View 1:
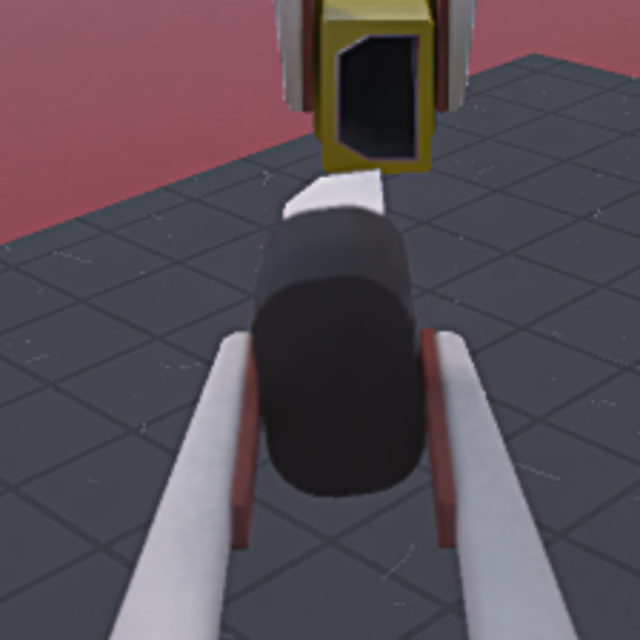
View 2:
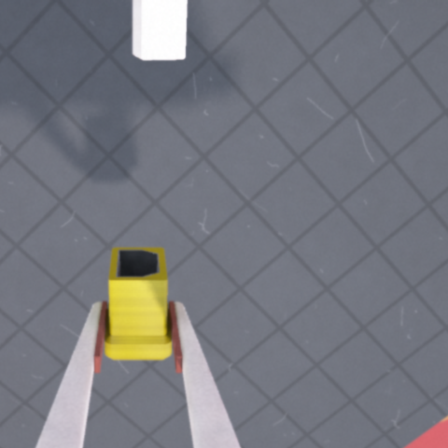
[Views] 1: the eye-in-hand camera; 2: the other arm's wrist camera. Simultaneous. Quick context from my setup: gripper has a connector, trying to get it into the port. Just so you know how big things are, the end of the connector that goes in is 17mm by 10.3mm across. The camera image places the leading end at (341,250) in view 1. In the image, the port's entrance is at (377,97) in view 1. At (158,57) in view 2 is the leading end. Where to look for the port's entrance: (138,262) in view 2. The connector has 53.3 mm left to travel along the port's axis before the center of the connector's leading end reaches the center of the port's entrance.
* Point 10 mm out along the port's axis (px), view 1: (378,118)
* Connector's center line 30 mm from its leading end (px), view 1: (339,370)
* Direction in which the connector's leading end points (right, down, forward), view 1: [-0.01, -0.29, 0.96]
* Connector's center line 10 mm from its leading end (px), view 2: (159,12)
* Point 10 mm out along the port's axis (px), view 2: (138,228)
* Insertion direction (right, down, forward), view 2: [0.00, 0.93, 0.37]
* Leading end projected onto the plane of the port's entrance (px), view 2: (155,259)
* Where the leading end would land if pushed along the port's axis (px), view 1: (341,112)
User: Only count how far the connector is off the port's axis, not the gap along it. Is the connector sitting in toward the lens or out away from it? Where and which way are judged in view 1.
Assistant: out
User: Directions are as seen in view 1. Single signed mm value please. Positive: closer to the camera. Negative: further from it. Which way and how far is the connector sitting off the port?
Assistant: -2
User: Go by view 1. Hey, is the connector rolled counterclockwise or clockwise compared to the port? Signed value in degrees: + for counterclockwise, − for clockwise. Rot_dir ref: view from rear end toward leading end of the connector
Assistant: +7
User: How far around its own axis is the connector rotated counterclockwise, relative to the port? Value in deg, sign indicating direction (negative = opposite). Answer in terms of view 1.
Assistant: +7
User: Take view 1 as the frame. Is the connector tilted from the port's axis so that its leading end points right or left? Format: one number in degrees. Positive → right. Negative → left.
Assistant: 0
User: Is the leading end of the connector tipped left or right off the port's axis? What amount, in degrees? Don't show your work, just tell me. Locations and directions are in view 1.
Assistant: 0°
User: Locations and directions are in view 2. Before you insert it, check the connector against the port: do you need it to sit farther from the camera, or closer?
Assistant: Closer
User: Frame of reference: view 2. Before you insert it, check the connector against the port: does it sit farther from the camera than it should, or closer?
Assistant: Farther
